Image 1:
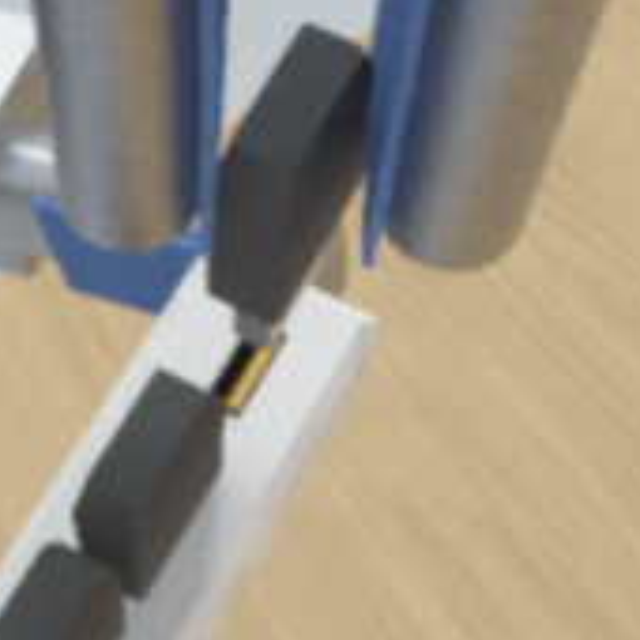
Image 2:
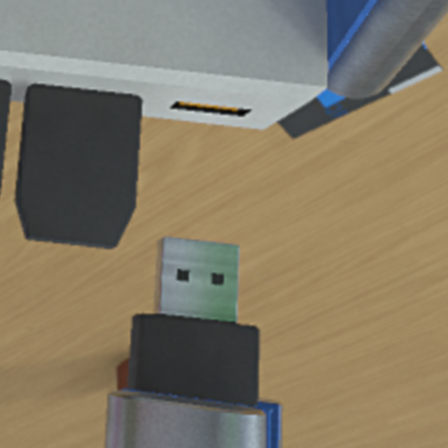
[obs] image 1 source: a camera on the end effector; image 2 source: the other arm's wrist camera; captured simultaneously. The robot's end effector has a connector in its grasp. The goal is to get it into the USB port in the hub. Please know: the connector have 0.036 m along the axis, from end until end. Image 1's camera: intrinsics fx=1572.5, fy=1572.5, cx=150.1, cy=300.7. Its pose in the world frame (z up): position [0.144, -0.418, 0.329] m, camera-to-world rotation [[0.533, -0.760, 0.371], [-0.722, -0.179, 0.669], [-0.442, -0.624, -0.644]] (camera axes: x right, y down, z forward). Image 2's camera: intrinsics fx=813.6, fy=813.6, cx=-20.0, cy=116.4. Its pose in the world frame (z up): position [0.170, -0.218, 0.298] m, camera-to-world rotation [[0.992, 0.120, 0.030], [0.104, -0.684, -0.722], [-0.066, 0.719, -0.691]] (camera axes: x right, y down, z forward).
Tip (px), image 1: x=277, y=296
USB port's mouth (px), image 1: x=245, y=367
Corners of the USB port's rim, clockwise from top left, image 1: x=253, y=315, x=290, y=334, x=238, y=420, x=200, y=401
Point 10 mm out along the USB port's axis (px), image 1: x=248, y=328
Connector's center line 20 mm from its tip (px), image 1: x=288, y=194
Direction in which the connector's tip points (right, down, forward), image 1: [0.03, 0.45, 0.89]
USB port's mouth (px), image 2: x=210, y=109
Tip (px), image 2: x=197, y=241
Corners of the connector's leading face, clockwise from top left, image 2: x=156, y=238, x=163, y=235, x=240, y=244, x=231, y=247
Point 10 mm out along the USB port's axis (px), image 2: x=207, y=170
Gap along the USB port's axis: 21 mm
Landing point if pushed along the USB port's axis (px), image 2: x=203, y=113
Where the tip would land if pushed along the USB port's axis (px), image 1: x=269, y=380

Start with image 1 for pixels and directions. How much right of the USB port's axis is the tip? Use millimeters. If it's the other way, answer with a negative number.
3

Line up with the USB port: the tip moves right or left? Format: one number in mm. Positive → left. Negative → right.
3

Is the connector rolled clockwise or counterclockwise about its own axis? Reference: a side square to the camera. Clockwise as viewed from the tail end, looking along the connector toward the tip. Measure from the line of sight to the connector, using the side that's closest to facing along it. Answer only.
Clockwise

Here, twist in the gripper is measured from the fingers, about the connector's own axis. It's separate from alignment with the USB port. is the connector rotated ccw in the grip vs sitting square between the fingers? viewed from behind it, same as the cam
no

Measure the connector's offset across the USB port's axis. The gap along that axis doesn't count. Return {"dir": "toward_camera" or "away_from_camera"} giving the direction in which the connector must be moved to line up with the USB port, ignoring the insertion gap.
{"dir": "away_from_camera"}

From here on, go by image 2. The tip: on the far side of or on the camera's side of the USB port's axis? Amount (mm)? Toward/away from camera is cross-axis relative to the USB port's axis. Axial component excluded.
3 mm to the far side

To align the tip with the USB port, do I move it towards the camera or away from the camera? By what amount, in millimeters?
3 mm towards
